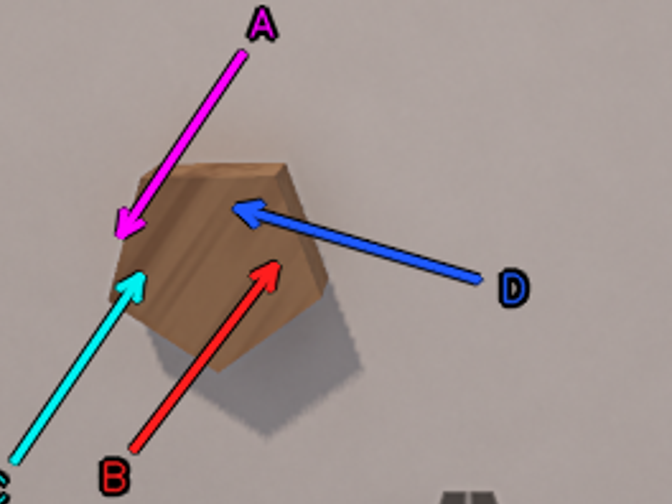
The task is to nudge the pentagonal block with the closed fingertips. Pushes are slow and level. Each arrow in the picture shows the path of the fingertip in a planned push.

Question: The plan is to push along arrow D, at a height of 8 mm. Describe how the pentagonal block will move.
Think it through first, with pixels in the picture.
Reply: The push goes from (477, 279) to (238, 208).
In the picture, it goes mostly left.
The center of mass is at (219, 256).
The push's line passes above the center of mass.
Pushing left, above the center of mass, turns it counterclockwise.
Answer: It slides, and turns counterclockwise by about 20° (seen from above).
